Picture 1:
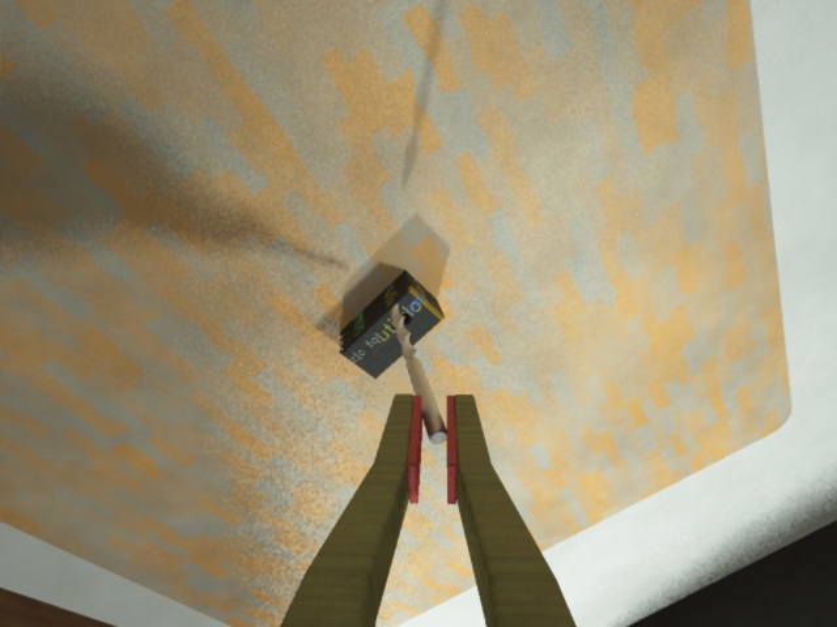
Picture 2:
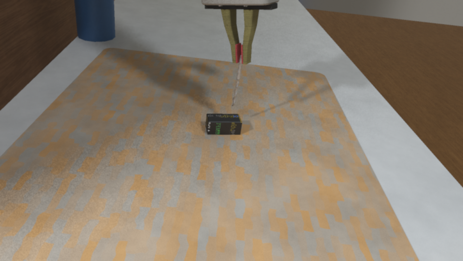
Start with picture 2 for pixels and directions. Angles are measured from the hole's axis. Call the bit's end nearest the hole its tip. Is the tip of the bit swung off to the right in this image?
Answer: No.

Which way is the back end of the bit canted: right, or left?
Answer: It's canted right.

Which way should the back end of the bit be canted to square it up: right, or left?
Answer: It should be canted left.

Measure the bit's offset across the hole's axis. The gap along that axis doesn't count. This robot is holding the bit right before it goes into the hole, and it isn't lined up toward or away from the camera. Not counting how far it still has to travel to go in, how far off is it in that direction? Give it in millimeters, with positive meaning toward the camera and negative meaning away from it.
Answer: -12.1 mm

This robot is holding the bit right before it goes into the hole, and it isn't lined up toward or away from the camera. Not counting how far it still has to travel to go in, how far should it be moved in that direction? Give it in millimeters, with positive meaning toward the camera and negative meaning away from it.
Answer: +12.1 mm

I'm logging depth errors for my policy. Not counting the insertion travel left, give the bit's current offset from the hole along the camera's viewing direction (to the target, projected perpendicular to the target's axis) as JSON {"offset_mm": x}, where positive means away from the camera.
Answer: {"offset_mm": 12.1}
